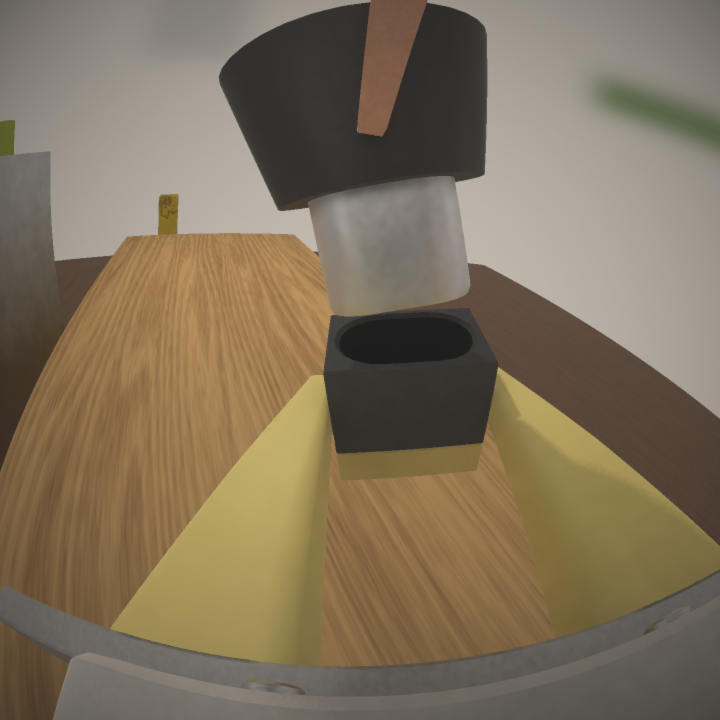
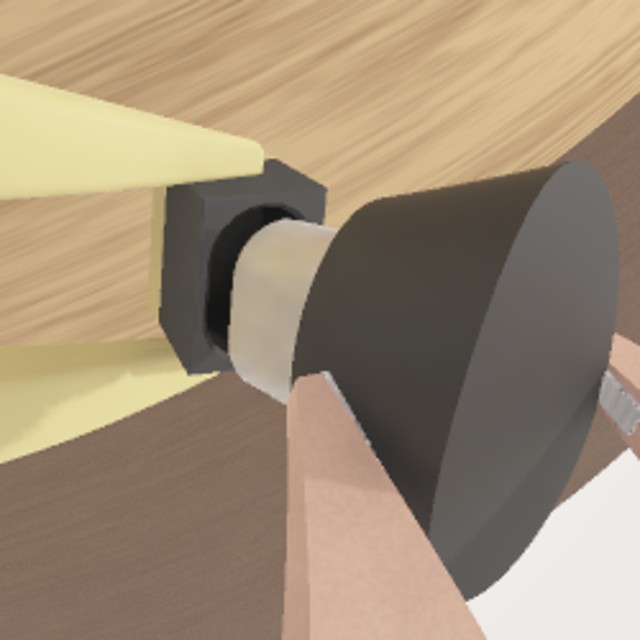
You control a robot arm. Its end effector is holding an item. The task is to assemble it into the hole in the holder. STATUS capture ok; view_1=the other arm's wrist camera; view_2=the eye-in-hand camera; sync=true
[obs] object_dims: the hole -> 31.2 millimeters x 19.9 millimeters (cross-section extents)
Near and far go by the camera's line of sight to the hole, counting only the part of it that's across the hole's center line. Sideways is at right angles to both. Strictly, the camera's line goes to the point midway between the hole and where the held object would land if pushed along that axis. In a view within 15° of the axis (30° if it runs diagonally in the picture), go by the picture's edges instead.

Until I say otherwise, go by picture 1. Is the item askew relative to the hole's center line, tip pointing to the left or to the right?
right
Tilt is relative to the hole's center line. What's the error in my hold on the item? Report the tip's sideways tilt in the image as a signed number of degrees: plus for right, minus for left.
8°
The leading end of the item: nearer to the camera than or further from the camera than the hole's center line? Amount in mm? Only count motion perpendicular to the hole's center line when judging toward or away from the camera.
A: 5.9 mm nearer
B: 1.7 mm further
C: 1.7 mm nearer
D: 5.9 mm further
C
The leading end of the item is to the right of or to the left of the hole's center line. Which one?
left
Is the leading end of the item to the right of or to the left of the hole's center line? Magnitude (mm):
left, 1.1 mm
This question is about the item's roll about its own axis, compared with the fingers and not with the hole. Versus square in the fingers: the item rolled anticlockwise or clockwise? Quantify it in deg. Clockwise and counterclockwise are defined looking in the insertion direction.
clockwise, 1 degree
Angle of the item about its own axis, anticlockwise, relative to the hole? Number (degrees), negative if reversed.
-2
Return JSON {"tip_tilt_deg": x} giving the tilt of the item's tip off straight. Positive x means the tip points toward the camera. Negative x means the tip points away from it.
{"tip_tilt_deg": 14}
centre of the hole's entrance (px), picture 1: [406, 335]
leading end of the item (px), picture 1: [400, 300]
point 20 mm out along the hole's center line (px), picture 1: [405, 252]
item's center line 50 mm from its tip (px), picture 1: [357, 75]
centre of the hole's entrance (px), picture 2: [259, 286]
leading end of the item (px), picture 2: [272, 302]
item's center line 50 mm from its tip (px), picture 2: [505, 390]
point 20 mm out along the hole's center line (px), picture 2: [303, 332]
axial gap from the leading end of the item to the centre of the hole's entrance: 9.8 mm
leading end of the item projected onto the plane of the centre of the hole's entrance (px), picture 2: [252, 281]
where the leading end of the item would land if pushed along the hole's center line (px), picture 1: [401, 339]
